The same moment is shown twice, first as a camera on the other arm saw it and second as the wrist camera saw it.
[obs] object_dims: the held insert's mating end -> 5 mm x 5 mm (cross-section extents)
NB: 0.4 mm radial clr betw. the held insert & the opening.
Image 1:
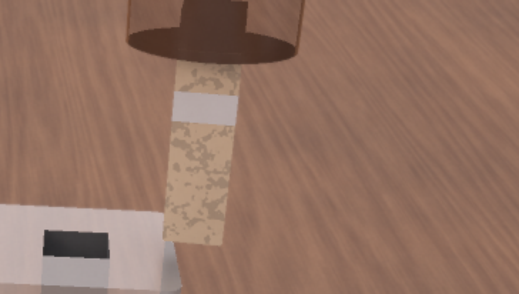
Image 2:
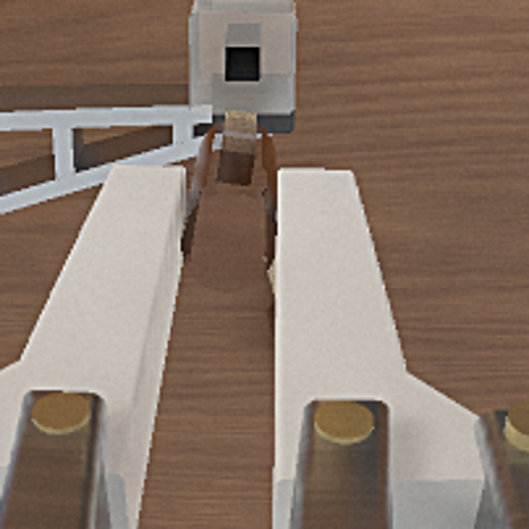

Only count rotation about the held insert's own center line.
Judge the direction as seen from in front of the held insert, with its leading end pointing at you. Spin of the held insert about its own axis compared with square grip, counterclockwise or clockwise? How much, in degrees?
counterclockwise, 8°

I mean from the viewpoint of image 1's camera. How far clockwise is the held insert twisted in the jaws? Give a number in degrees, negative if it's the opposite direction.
8

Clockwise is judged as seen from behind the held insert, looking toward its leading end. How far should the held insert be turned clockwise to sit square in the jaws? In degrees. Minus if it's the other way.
-8

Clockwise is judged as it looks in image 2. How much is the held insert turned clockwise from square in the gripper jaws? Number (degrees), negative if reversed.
8
